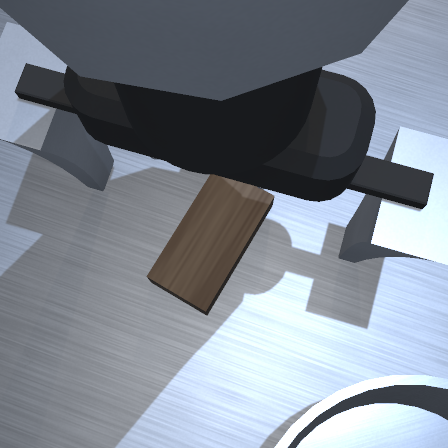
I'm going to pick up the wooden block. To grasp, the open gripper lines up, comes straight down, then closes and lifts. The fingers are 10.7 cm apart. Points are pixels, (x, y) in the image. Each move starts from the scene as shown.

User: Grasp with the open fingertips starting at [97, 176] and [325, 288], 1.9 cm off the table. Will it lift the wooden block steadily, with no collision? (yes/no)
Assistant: no

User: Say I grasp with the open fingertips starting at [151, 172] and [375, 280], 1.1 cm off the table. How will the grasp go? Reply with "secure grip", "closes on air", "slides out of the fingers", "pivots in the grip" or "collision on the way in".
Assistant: secure grip

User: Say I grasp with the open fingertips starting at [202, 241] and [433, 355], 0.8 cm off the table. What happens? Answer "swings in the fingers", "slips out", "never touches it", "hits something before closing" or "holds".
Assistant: hits something before closing

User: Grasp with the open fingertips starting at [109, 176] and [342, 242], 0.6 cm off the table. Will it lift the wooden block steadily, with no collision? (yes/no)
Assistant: yes

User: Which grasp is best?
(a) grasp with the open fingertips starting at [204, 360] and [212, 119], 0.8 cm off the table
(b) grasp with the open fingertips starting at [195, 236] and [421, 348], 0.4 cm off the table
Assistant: (a)
